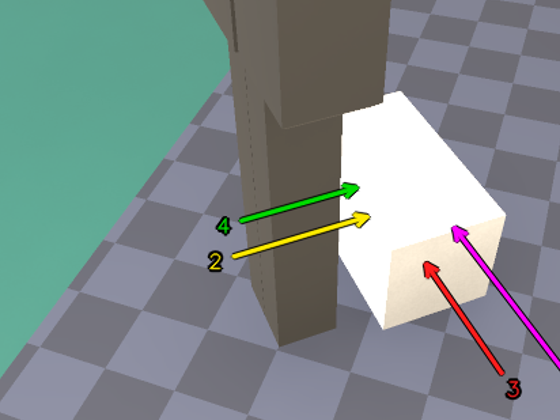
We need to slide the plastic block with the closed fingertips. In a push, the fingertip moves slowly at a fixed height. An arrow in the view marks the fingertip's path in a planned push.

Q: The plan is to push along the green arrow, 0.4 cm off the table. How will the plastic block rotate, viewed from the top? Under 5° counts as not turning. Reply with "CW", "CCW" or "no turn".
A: CW

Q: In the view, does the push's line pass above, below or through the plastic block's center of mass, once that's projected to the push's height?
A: Above it

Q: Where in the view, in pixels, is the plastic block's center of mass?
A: [392, 203]

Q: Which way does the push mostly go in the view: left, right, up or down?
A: right

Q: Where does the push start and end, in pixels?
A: From [241, 220] to [355, 187]
